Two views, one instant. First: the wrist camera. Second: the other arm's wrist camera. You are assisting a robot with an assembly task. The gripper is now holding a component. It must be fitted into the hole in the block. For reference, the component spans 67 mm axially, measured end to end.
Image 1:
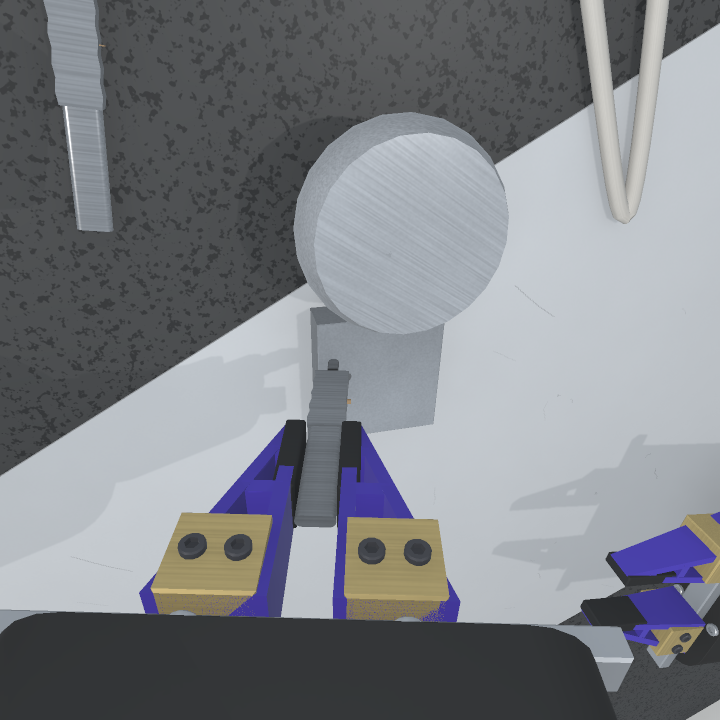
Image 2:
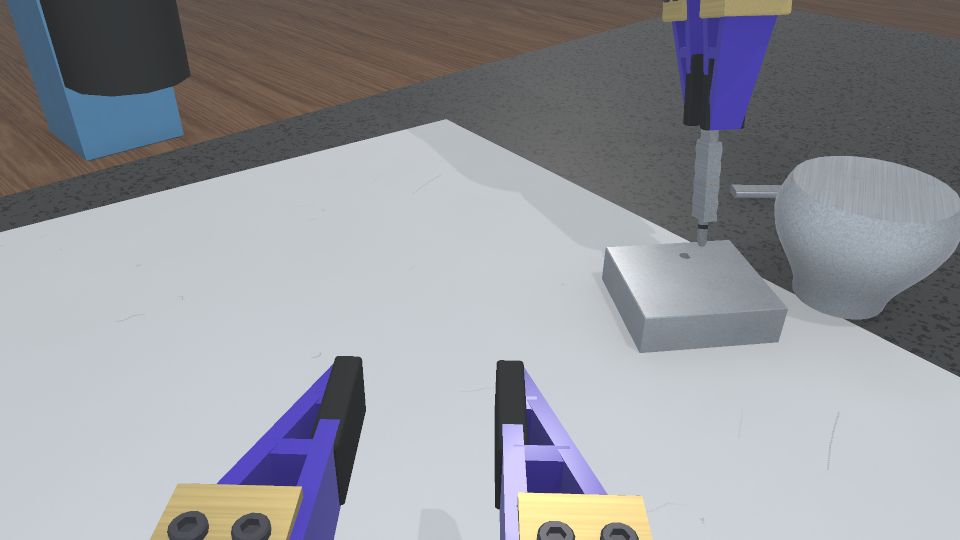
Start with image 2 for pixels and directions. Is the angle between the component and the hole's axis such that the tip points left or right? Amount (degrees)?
Right, 7°
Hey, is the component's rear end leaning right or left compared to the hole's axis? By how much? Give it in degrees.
Left, 7°
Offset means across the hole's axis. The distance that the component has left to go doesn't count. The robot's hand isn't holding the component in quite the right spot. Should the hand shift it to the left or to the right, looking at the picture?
It should shift it to the left.
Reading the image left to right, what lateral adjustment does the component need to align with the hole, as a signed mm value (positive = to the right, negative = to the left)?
-5 mm
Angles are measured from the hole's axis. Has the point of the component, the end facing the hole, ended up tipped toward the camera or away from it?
Toward the camera
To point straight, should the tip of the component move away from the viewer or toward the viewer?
away
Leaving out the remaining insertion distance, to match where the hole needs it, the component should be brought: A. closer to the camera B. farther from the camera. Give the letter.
A
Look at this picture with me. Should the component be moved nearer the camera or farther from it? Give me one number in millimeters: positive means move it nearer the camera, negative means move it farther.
+7 mm
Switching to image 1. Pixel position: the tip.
(333, 360)
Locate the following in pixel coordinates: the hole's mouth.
(345, 376)
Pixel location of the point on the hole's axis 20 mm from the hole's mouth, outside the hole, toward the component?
(360, 411)
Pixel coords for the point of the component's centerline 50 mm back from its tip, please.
(321, 465)
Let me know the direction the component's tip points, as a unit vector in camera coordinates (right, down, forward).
[0.02, -0.51, 0.86]
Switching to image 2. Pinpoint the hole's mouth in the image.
(685, 255)
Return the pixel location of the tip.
(701, 245)
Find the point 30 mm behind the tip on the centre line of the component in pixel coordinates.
(707, 160)
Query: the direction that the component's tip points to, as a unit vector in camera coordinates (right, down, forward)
[0.03, 0.95, 0.31]
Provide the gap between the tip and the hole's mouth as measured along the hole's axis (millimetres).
1 mm
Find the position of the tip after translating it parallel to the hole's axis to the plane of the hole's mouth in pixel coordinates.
(701, 248)
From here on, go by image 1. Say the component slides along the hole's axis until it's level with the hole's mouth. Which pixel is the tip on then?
(333, 359)
